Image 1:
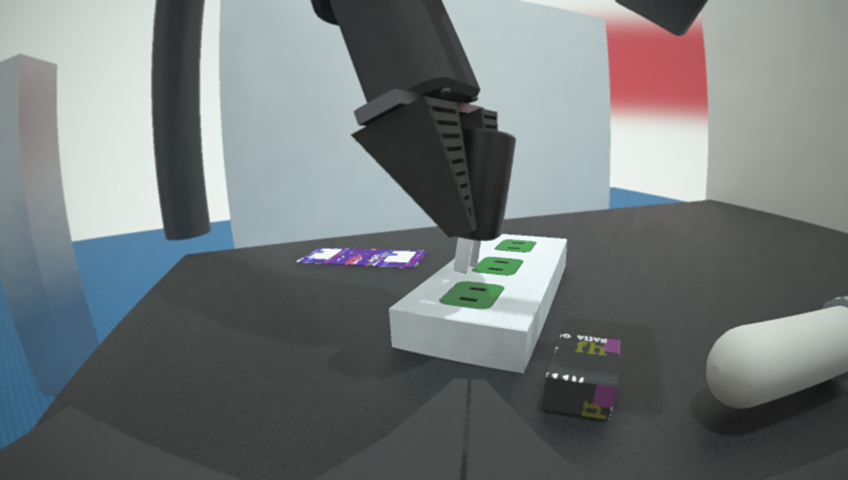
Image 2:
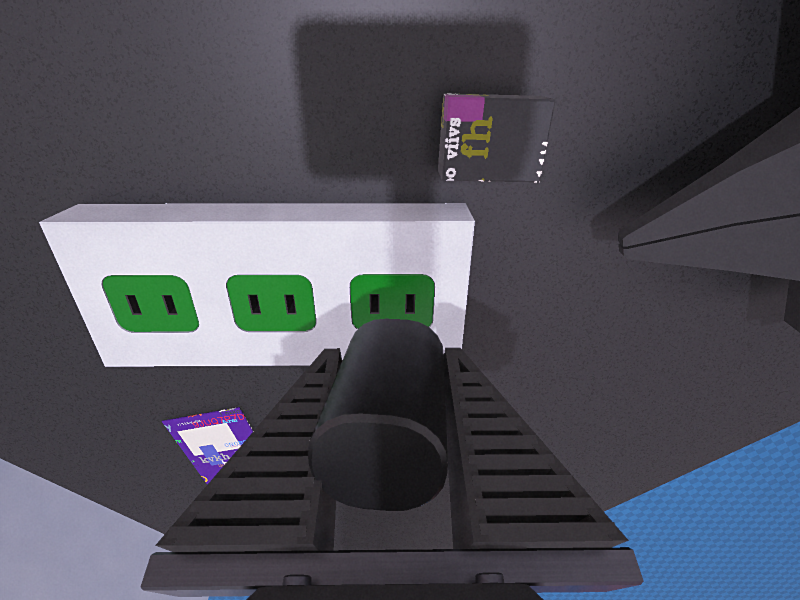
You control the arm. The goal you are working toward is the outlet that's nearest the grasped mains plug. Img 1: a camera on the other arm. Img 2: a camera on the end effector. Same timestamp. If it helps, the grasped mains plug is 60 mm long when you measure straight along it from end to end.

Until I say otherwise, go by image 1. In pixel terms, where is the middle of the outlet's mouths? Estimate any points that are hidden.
[473, 293]
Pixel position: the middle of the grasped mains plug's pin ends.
[465, 269]
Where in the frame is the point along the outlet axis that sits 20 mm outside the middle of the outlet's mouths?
[473, 251]
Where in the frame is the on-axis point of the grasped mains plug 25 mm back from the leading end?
[474, 213]
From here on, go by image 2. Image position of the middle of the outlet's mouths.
[392, 304]
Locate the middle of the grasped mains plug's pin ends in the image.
[400, 330]
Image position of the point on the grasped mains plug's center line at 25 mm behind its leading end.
[393, 371]
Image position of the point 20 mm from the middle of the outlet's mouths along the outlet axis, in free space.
[392, 337]
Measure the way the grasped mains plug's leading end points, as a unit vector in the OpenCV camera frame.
[0.09, -0.37, 0.92]
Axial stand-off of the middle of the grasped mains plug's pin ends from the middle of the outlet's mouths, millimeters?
12.5 mm
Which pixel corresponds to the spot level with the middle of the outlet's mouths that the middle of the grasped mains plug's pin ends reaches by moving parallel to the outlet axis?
[400, 310]
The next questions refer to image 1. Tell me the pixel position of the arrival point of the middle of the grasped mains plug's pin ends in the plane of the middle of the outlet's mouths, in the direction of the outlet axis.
[465, 295]
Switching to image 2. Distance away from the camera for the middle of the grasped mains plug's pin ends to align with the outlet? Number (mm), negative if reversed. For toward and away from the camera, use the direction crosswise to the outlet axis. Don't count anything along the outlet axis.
-2.6
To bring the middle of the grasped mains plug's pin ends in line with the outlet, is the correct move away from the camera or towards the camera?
Towards
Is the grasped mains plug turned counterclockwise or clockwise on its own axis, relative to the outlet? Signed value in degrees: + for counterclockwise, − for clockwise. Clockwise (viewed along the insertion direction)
0
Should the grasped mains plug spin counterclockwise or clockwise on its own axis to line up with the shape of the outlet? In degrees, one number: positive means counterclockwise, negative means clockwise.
0
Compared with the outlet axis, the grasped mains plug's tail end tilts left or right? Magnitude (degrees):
6 deg left
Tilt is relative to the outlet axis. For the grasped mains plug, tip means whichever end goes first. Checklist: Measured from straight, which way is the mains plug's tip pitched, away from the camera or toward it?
The tip is pitched 8° away from the camera.
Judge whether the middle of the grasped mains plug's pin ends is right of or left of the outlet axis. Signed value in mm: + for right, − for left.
+2.7
